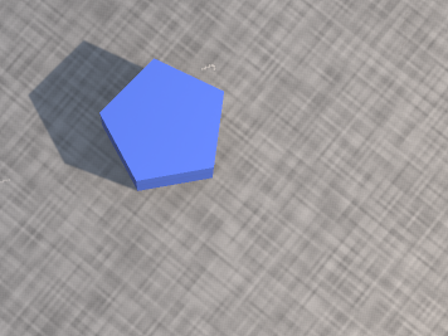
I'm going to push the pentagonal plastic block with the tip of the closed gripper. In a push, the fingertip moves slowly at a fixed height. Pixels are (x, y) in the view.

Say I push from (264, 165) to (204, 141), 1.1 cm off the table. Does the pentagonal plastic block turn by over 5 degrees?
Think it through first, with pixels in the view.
In the view, it goes mostly left.
The center of mass is at (165, 128).
The push's line passes through the center of mass.
Pushing left, through the center of mass, slides it with almost no turn.
Answer: No
